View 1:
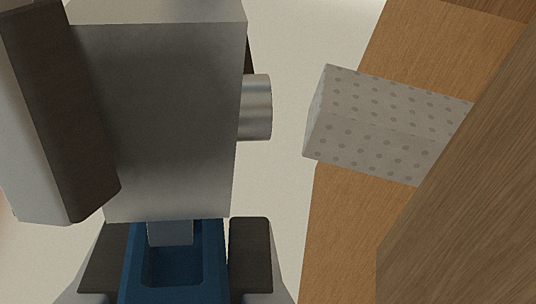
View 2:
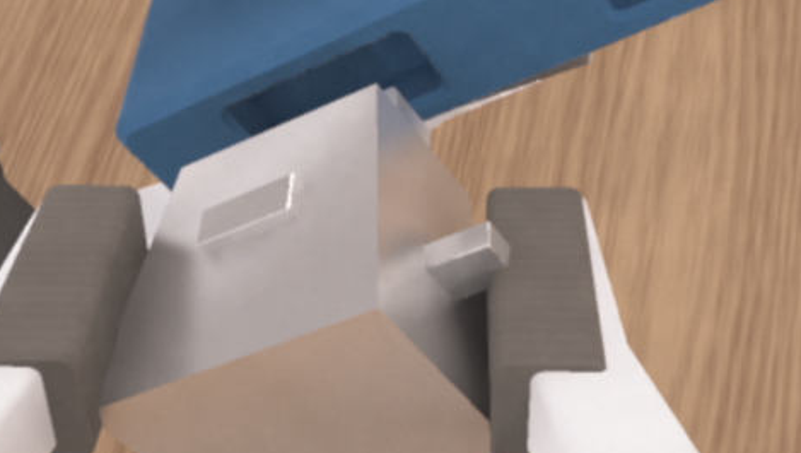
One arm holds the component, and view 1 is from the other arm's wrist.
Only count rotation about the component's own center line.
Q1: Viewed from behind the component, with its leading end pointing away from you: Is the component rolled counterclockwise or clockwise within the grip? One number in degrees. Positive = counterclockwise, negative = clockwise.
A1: +30
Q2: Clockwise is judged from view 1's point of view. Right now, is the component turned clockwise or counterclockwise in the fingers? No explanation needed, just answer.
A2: Counterclockwise
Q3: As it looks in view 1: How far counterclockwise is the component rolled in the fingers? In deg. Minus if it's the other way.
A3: +30
